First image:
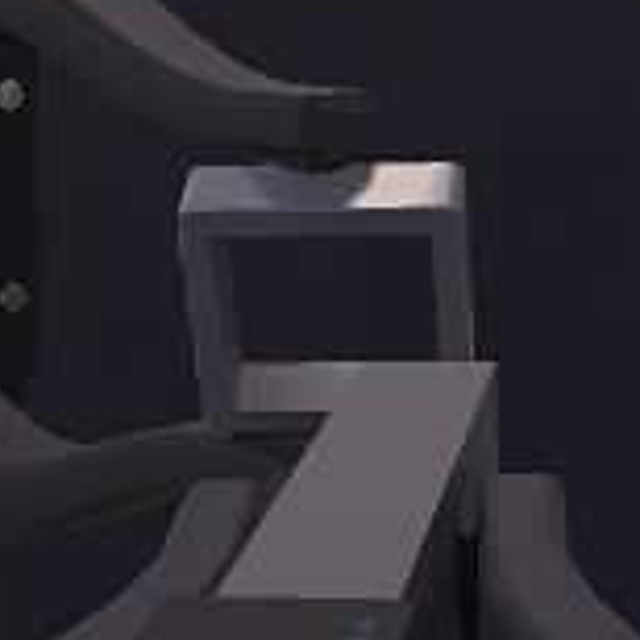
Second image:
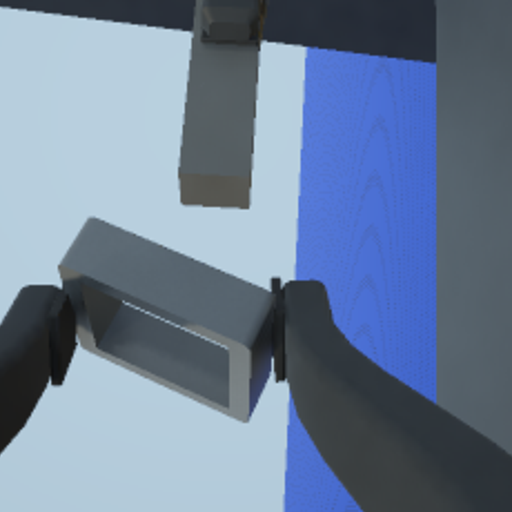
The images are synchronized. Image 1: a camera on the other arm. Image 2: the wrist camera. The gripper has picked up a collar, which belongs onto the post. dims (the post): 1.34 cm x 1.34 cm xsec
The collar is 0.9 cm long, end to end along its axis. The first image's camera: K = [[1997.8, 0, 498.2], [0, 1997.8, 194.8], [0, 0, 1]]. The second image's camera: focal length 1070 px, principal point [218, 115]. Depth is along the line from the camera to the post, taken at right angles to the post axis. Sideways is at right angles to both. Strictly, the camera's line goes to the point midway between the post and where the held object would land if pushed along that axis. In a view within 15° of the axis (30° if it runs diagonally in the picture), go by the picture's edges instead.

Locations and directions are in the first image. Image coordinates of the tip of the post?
[431, 425]
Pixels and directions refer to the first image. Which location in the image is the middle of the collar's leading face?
[328, 325]
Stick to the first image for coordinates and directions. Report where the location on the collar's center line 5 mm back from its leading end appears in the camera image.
[333, 300]
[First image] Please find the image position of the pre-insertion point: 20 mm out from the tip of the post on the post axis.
[457, 369]
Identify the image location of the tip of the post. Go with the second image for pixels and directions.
[214, 191]
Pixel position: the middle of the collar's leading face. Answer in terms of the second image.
[183, 298]
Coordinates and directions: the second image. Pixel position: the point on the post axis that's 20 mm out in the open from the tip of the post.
[206, 290]
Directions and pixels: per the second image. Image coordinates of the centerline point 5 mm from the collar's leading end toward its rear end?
[170, 324]
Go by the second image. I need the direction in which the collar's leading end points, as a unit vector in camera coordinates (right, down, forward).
[0.43, -0.74, 0.52]
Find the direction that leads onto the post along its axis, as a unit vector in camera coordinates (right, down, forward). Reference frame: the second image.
[0.07, -0.85, 0.51]
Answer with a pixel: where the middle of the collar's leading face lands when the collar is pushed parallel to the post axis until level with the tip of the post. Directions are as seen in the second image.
[198, 149]
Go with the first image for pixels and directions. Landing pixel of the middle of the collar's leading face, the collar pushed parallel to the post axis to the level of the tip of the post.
[275, 397]
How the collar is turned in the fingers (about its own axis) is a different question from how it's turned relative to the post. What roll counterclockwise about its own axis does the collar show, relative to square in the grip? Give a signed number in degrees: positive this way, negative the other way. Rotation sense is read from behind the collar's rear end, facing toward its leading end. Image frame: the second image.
-1.3
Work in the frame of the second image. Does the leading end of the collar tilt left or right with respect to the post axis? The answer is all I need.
Right
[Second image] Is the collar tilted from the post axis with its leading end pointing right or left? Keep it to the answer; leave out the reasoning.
Right
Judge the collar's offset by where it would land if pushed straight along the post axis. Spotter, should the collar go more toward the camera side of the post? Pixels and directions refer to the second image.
No
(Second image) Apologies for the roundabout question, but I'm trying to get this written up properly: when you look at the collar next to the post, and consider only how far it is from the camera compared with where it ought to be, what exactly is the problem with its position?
It's too close to the camera
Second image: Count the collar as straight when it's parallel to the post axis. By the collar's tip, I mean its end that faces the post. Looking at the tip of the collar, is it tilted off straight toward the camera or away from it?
Away
